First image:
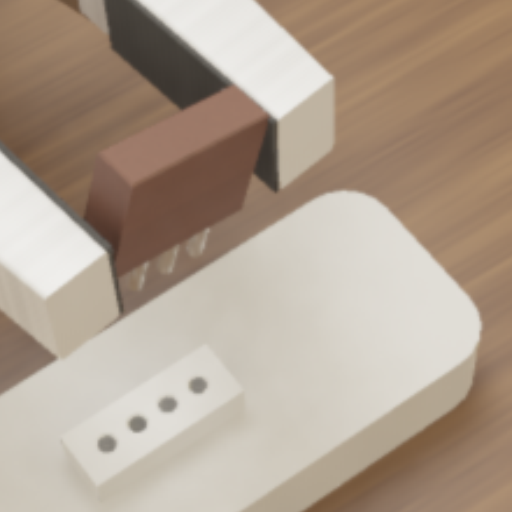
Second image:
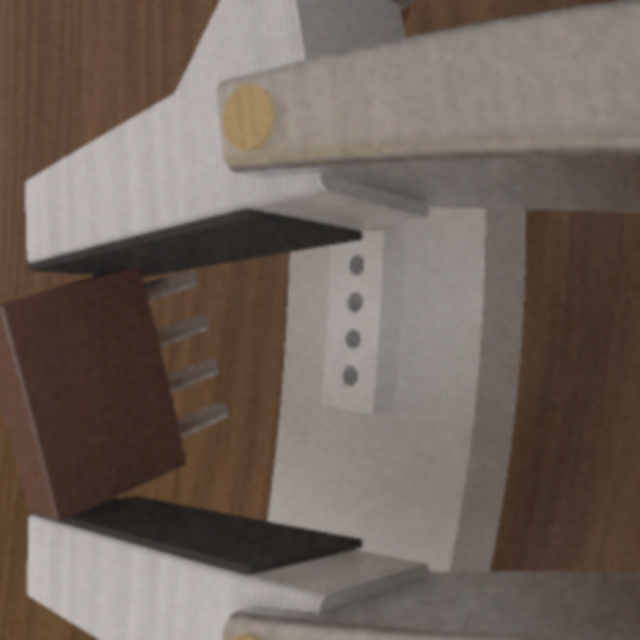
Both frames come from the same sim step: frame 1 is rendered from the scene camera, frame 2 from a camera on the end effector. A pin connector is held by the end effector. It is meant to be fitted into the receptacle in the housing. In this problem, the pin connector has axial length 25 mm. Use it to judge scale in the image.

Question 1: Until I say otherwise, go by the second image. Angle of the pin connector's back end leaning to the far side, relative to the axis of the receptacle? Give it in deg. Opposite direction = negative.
1
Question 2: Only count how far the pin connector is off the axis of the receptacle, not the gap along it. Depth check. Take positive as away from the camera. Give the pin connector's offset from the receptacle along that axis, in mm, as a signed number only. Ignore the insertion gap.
-2
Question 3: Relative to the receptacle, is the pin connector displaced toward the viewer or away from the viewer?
Toward the viewer
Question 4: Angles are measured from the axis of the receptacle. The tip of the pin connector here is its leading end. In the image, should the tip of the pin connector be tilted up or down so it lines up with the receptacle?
down
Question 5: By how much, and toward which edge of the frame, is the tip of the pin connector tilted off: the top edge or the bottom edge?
17° toward the top edge
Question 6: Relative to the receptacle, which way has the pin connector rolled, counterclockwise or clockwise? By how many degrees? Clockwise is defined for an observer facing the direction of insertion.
counterclockwise, 7°
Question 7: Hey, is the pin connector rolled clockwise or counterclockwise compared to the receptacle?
counterclockwise
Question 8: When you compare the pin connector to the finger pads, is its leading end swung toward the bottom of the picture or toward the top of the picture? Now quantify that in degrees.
up, 17°
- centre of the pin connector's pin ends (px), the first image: (149, 276)
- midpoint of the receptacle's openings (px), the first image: (152, 413)
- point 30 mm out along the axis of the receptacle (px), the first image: (132, 302)
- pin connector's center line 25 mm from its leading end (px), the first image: (185, 134)
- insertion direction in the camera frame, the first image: [0.03, 0.47, 0.88]
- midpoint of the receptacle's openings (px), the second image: (352, 320)
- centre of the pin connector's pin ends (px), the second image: (207, 344)
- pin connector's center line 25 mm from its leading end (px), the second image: (18, 414)
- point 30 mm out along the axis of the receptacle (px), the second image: (199, 309)
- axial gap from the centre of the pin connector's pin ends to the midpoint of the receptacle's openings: 30 mm
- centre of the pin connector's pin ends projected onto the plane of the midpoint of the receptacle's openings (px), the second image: (361, 349)
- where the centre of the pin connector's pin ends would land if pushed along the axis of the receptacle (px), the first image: (167, 389)
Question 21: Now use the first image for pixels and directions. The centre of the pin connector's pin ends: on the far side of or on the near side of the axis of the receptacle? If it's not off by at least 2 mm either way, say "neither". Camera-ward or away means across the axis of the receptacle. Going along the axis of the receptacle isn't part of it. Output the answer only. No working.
far side
